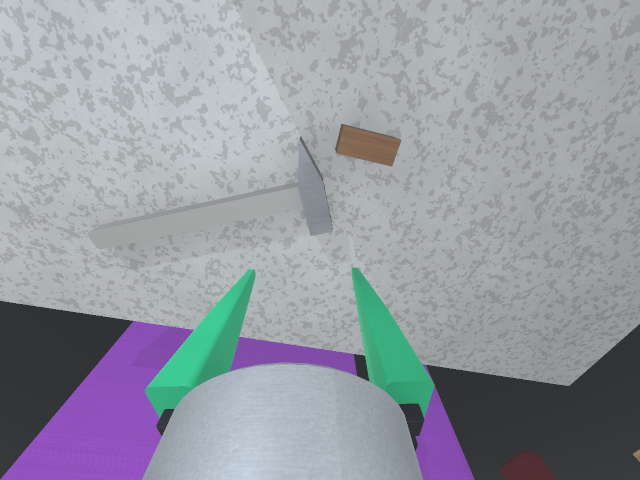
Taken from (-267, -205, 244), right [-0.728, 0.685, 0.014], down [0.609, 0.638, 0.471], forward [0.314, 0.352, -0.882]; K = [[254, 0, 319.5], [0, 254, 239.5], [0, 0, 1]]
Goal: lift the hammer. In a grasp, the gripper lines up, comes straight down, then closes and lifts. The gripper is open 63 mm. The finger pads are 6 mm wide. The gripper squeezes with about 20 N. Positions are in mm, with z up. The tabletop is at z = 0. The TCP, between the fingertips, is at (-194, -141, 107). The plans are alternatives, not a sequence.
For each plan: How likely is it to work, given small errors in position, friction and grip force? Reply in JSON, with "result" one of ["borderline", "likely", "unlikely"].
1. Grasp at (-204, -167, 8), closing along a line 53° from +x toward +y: {"result": "likely"}
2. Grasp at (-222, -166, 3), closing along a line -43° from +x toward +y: {"result": "likely"}
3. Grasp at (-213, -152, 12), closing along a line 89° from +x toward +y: {"result": "borderline"}
